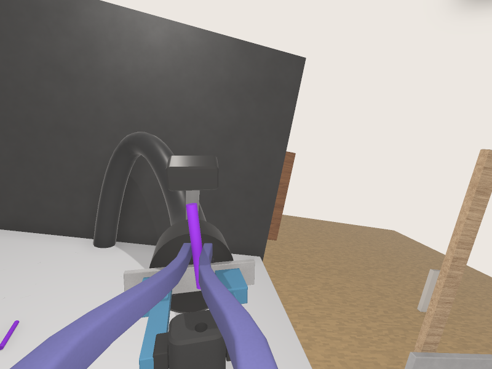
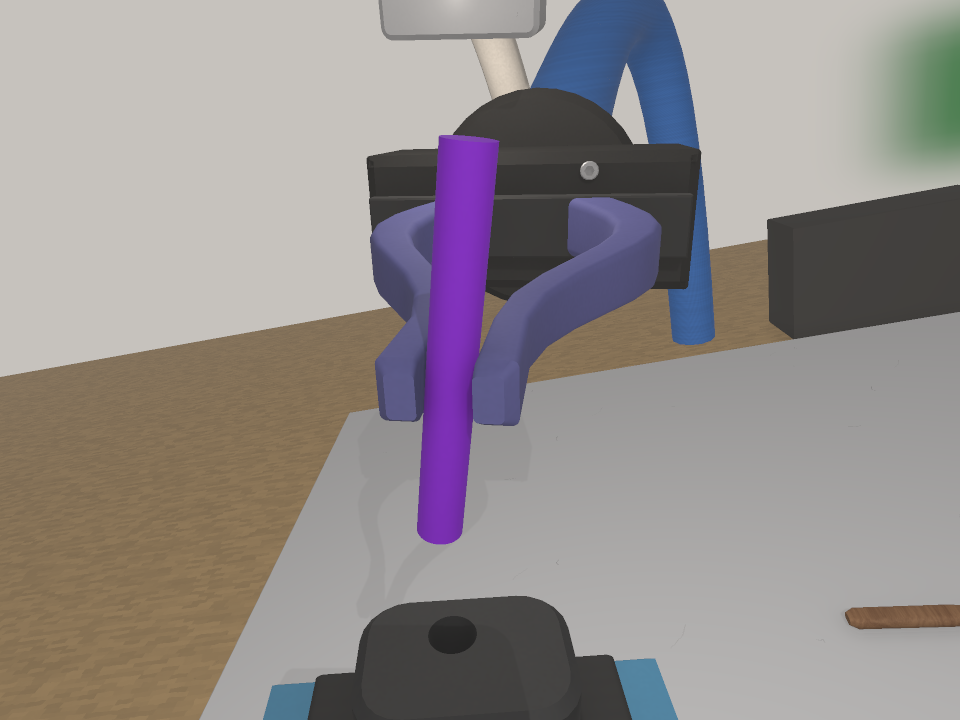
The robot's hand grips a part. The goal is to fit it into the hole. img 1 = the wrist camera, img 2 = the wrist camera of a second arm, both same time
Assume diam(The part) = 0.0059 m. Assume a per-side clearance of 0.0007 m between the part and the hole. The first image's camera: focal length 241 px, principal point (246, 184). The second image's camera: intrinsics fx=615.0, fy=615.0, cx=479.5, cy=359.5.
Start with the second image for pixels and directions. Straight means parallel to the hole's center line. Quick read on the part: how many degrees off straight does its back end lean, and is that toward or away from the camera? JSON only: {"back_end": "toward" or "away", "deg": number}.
{"back_end": "toward", "deg": 4}

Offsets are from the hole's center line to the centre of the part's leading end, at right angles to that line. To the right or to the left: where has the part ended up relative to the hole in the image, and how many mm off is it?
To the left, 1 mm

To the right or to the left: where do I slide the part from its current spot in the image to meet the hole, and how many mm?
To the right, 1 mm

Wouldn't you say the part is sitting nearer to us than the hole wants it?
Yes

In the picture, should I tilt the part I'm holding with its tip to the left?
No

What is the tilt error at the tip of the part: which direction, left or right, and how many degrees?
Left, 6°

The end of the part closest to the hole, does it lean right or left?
It leans left.
